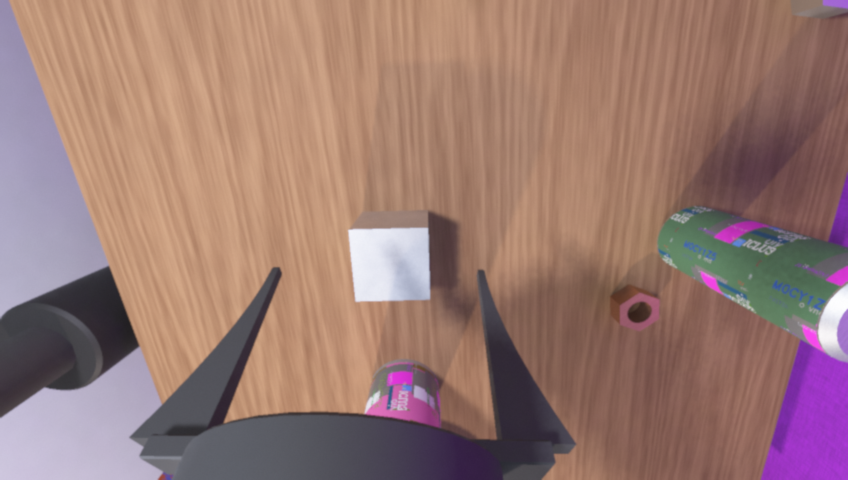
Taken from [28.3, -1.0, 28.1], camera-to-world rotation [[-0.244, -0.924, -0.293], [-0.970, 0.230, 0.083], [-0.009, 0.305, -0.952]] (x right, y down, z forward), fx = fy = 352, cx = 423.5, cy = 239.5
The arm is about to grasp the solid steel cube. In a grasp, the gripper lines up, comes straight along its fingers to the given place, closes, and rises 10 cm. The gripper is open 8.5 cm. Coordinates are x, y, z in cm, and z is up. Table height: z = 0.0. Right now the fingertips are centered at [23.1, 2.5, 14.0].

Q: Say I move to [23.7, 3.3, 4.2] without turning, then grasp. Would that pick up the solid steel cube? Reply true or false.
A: false
